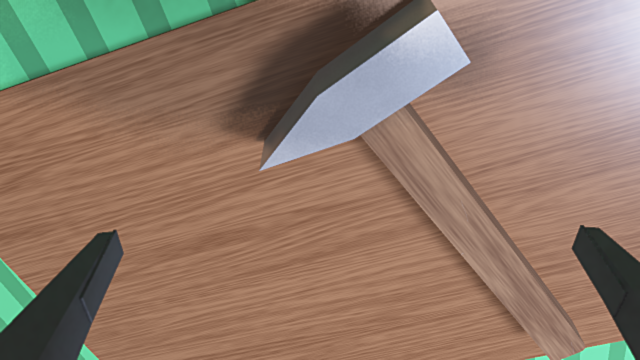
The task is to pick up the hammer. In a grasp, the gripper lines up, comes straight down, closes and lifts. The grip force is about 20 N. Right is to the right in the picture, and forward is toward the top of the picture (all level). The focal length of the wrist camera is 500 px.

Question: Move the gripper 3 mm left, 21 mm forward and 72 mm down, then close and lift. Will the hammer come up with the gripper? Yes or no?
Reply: No

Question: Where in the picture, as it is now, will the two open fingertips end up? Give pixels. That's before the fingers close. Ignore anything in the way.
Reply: [165, 44] and [491, 41]

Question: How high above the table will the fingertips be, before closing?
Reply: 21 mm

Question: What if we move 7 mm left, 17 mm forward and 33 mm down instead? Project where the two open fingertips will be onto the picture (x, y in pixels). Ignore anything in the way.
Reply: [119, 113] and [516, 109]

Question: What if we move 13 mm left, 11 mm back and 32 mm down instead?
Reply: [119, 198] and [476, 194]
